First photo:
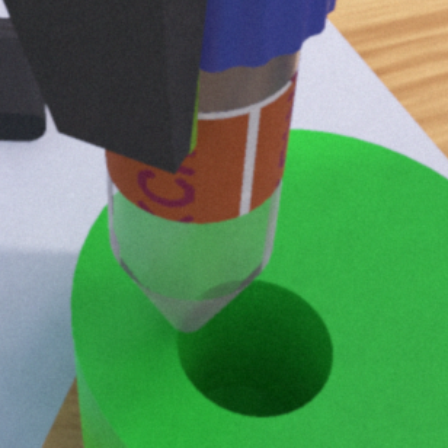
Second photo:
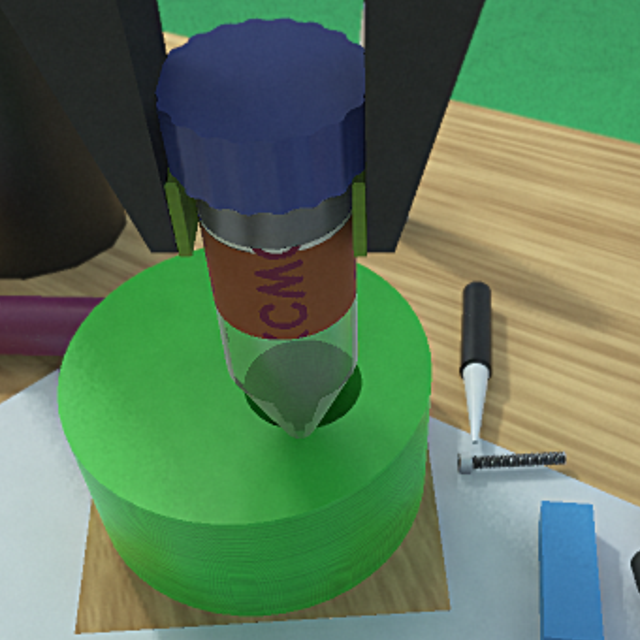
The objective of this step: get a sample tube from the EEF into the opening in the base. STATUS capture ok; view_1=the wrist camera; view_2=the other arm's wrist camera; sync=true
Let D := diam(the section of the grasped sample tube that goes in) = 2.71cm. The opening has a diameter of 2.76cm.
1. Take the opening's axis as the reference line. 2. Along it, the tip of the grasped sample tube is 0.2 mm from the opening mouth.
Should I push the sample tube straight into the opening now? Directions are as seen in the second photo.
No. Move the sample tube 2 mm right and 13 mm away from the camera. Then slide it straight in.
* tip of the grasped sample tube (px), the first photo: [187, 316]
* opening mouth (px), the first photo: [254, 343]
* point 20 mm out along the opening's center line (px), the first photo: [263, 275]
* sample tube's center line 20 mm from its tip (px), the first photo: [190, 247]
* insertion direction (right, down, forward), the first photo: [0.02, 0.75, 0.66]
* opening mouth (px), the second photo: [302, 382]
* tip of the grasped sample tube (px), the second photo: [299, 426]
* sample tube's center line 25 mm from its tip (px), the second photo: [291, 351]
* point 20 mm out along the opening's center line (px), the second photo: [297, 322]
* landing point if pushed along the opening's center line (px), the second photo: [299, 426]
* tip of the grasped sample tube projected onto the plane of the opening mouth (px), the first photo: [187, 316]

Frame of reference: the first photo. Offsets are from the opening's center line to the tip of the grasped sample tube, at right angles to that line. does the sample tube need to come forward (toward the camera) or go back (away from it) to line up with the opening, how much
forward, 4 mm
